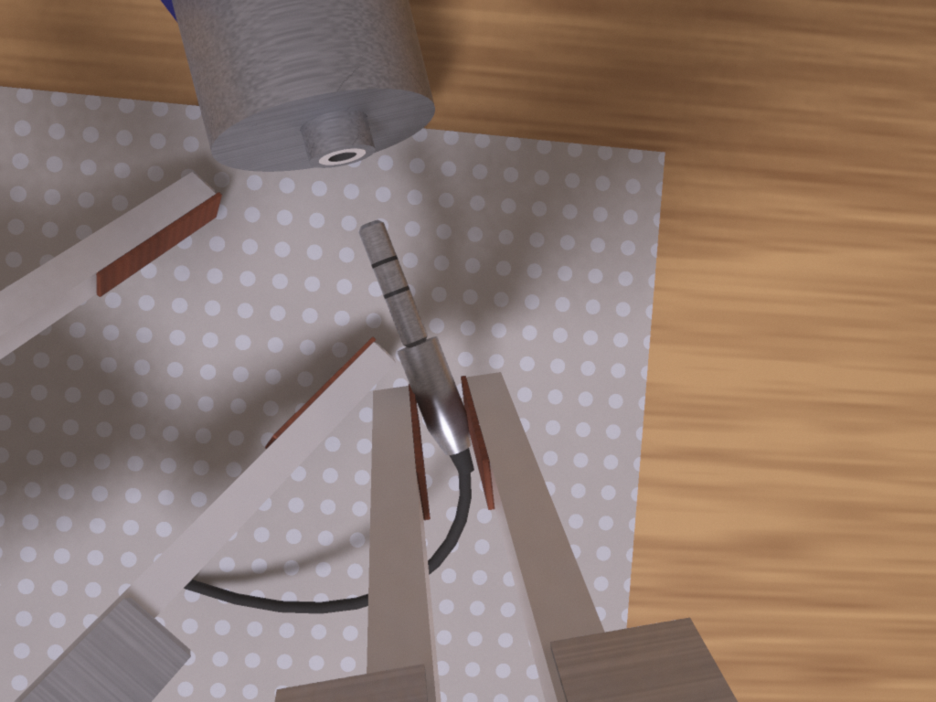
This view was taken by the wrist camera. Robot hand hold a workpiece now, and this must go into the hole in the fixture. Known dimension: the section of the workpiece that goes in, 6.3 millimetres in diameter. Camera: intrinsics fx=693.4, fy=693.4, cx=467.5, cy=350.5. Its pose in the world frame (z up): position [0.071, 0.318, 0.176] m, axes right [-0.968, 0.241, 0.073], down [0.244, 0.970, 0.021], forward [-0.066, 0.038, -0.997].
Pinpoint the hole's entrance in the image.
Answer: (342, 156)
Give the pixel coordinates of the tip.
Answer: (369, 223)
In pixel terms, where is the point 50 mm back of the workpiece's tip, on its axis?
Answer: (447, 422)
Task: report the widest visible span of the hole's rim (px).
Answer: 29 px
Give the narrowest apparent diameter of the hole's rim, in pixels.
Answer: 8 px
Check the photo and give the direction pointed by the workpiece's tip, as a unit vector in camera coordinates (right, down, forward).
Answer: [-0.36, -0.93, -0.10]
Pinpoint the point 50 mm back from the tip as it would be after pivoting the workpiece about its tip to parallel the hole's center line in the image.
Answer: (422, 432)
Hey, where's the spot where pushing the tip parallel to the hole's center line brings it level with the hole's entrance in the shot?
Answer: (351, 153)
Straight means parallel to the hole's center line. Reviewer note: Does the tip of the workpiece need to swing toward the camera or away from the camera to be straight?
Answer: The tip needs to swing 3° away from the camera.
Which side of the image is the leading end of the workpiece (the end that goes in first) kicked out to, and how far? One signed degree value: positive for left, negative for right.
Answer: 7°
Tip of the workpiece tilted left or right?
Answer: Left
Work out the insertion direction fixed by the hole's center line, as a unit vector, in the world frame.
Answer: [0.00, -1.00, 0.00]
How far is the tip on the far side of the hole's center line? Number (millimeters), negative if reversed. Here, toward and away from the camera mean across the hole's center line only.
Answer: -0.9
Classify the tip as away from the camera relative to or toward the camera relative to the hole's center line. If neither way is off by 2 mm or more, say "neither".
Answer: neither
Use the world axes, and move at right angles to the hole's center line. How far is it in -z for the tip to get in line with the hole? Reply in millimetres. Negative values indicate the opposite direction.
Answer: 0.9
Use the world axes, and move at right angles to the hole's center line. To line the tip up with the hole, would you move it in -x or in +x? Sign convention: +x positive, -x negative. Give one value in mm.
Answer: 2.3
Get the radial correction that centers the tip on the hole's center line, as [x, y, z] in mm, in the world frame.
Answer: [2.3, 0.0, -0.9]
